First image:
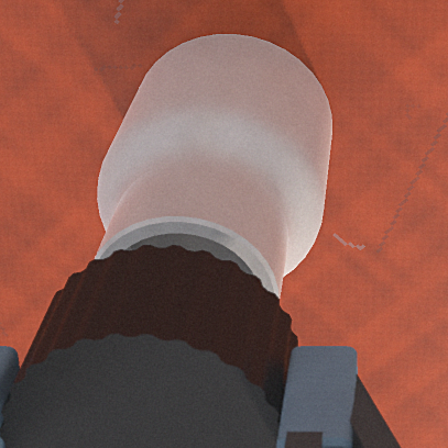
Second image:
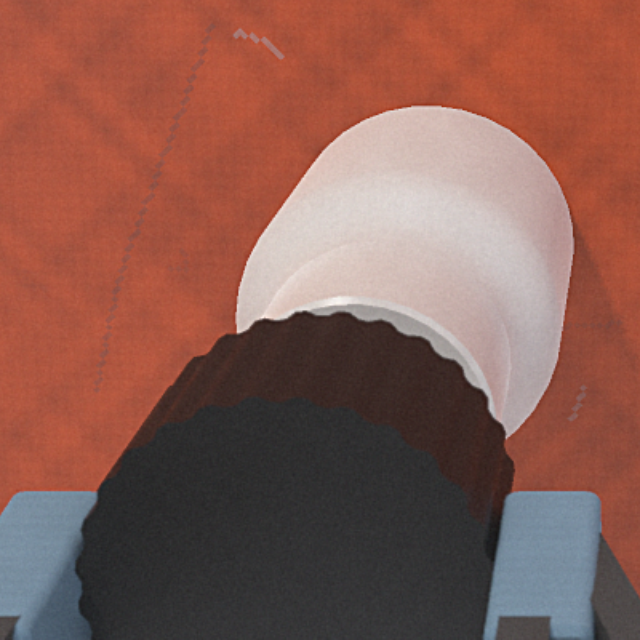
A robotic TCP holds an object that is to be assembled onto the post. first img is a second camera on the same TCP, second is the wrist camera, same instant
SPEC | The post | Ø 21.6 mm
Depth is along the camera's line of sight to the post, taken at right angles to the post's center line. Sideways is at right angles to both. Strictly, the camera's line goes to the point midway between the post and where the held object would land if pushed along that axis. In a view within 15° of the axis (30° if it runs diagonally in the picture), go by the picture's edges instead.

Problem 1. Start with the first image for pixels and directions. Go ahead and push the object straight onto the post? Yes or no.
Yes. It's lined up and straight, so push it straight on.
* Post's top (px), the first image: (183, 298)
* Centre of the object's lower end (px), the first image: (171, 349)
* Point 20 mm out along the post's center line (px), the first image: (144, 431)
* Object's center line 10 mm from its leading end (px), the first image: (151, 419)
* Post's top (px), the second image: (357, 428)
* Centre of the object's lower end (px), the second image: (330, 483)
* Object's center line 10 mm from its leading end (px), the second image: (298, 560)
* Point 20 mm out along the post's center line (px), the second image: (298, 574)
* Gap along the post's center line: 8 mm
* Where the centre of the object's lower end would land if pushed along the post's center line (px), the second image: (352, 427)
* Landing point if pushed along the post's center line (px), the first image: (186, 298)
